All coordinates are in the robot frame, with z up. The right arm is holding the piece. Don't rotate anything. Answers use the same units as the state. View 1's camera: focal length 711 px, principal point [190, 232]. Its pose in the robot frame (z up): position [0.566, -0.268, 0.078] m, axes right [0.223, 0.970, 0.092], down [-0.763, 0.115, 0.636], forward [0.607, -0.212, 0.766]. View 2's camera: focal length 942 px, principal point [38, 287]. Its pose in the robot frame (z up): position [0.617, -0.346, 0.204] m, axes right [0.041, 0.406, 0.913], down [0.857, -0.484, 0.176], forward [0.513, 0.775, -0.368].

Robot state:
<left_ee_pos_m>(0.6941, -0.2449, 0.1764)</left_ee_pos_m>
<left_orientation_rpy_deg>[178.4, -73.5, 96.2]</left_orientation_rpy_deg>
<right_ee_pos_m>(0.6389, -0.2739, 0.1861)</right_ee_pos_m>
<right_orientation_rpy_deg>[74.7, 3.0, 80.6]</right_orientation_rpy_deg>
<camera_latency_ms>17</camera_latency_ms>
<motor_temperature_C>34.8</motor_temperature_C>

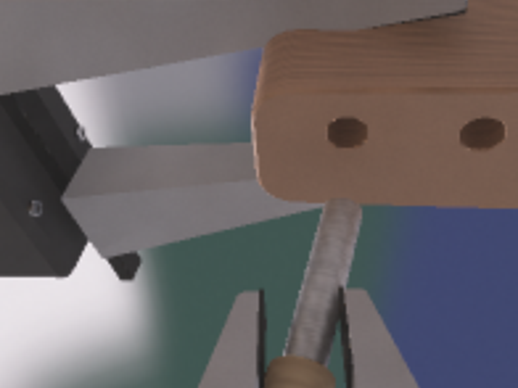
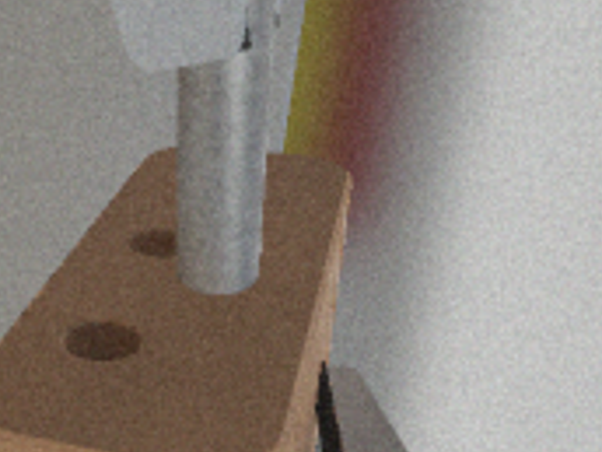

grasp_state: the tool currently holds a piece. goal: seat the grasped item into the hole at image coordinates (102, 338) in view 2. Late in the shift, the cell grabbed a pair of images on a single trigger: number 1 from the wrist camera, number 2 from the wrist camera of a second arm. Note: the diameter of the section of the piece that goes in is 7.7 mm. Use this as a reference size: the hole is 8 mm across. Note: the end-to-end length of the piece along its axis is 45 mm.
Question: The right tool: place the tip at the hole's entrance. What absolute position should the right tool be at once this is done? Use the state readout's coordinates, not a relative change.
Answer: (0.6488, -0.2748, 0.1747)
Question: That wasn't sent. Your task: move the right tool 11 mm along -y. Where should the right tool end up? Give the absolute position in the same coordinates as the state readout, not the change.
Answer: (0.6389, -0.2849, 0.1861)
